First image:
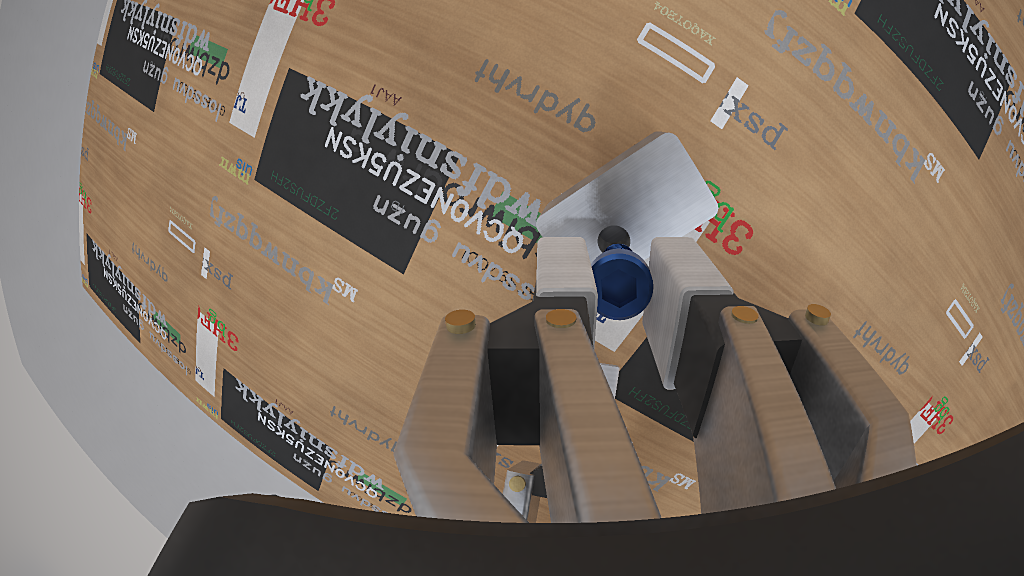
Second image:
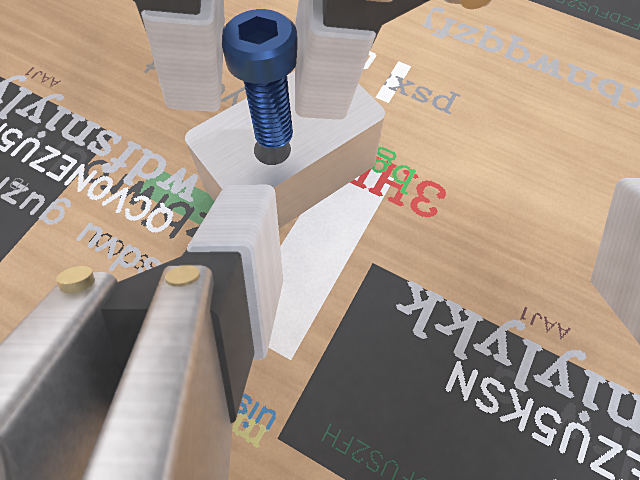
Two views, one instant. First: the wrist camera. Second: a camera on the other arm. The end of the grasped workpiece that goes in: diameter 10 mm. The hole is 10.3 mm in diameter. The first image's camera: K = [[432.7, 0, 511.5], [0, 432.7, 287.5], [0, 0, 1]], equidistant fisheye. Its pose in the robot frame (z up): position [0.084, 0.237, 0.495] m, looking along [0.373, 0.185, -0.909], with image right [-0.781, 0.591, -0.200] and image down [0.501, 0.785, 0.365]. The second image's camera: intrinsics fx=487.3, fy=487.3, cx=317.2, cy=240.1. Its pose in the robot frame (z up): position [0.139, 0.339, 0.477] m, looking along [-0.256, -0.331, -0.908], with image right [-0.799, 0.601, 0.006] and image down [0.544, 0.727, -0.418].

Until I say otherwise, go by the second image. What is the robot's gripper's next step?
Swing the grasped workpiece's back end 6° nearer to the camera, pivoting on its leading end. Shift the grasped workpiece 0.9 mm to the left and 2.8 mm further from the camera. Then guide it straight in.
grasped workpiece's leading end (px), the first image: (618, 259)
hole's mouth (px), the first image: (614, 241)
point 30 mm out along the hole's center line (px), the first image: (616, 274)
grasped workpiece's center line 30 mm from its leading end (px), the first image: (619, 288)
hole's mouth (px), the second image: (272, 149)
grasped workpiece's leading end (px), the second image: (274, 134)
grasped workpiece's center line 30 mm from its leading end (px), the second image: (258, 31)
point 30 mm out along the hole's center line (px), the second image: (261, 69)
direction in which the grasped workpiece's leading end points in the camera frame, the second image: [0.03, 0.50, 0.86]
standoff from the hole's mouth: 10.1 mm
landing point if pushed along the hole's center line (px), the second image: (276, 157)
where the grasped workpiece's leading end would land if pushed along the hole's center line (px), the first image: (617, 250)
